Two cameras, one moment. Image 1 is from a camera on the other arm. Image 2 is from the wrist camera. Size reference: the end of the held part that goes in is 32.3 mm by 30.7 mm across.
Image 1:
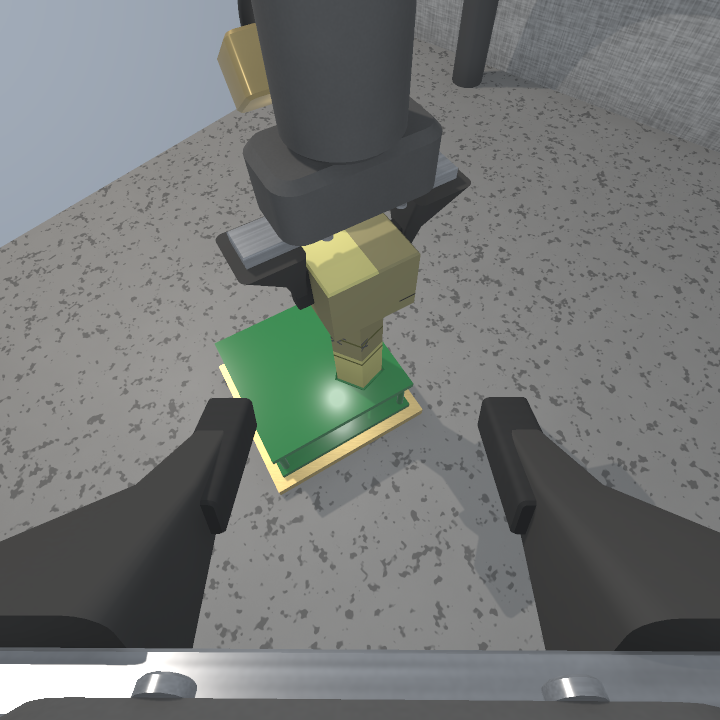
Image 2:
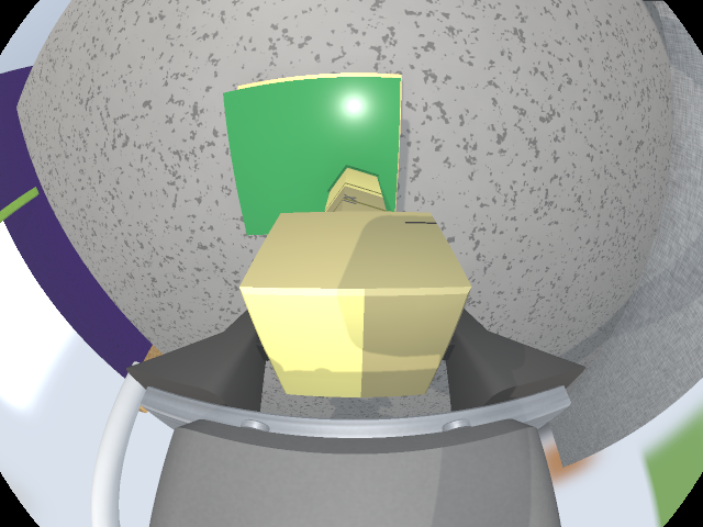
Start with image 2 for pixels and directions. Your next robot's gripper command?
It's lined up and straight, so push it straight in.
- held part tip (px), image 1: (358, 367)
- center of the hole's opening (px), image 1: (358, 367)
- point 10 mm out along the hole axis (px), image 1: (357, 360)
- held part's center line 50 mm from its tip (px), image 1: (355, 328)
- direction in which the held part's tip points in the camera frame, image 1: [0.03, 0.49, 0.87]
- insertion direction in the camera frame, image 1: [0.03, 0.49, 0.87]
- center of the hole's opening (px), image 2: (355, 191)
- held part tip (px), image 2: (355, 191)
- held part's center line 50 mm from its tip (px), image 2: (355, 225)
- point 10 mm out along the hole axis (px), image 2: (355, 196)
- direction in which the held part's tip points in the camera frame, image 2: [0.01, -0.58, 0.81]
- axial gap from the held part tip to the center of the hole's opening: 0.2 mm
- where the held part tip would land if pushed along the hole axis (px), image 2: (355, 191)
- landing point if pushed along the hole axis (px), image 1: (358, 367)
